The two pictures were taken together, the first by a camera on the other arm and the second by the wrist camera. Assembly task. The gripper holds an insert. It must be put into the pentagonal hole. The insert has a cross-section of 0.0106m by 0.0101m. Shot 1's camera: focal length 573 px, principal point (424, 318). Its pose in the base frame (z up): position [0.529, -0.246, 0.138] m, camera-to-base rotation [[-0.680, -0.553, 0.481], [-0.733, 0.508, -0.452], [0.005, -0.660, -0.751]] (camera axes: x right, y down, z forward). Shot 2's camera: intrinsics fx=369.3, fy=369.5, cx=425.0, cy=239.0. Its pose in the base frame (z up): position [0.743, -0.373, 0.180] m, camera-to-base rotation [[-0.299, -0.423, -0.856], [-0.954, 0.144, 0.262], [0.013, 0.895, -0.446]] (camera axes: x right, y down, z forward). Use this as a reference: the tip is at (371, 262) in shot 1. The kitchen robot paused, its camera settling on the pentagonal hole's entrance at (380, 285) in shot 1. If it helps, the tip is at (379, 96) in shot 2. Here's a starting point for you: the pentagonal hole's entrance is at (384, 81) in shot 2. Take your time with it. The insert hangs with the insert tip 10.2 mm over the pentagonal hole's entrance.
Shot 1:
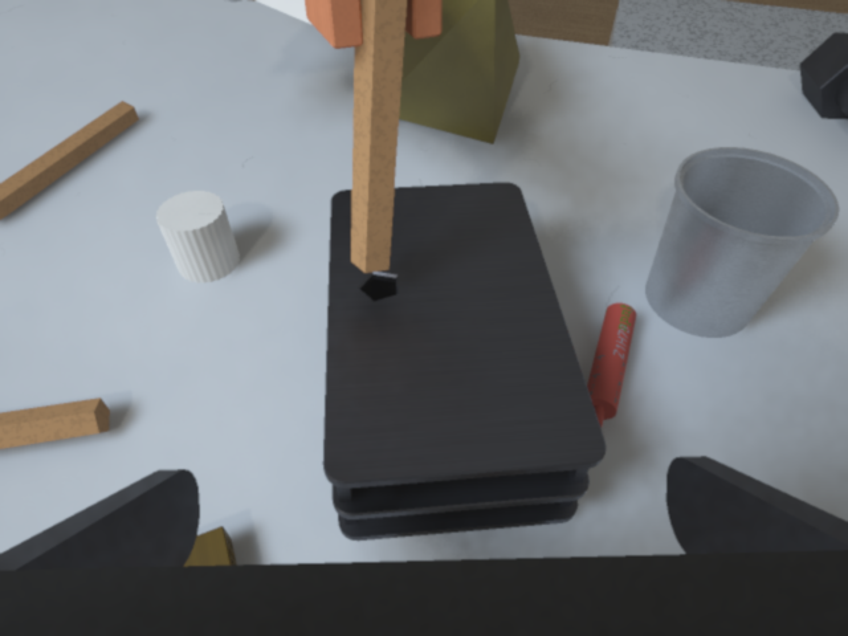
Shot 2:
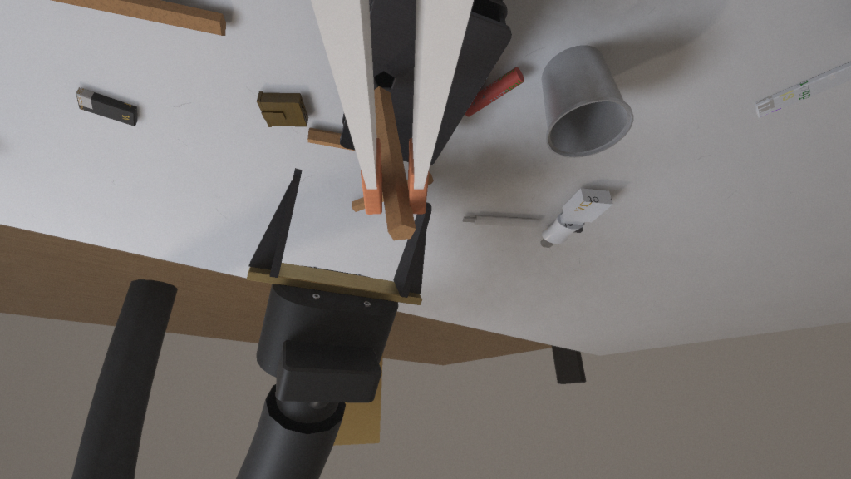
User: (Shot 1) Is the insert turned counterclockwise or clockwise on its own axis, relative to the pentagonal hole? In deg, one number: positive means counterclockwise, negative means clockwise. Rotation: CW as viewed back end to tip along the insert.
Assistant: -1
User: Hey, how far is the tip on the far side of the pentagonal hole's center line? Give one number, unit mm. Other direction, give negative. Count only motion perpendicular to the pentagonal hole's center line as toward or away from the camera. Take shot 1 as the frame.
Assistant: -1
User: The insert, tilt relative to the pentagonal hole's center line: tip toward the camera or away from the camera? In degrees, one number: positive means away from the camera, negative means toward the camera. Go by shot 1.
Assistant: -9
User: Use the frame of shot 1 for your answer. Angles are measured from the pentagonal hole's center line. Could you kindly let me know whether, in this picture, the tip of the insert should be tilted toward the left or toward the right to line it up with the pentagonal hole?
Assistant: The tip should be tilted toward the right.
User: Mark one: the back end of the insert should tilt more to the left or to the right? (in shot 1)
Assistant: left
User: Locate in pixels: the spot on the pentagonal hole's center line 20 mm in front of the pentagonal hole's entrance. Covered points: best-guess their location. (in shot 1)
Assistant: (376, 230)
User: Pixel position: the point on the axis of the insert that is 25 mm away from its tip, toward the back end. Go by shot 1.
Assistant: (375, 175)
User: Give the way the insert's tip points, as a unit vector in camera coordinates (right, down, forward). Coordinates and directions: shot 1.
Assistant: [-0.09, 0.78, 0.62]
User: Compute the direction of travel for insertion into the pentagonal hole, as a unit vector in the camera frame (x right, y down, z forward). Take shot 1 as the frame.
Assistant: [-0.01, 0.66, 0.75]
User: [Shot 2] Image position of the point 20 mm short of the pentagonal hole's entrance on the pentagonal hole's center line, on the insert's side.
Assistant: (383, 110)
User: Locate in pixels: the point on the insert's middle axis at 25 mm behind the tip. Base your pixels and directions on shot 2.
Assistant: (385, 129)
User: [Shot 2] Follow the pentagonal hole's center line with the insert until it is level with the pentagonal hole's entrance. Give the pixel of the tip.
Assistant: (380, 81)
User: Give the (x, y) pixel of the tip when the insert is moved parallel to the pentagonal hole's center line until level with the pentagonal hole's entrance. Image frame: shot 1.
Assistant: (374, 288)
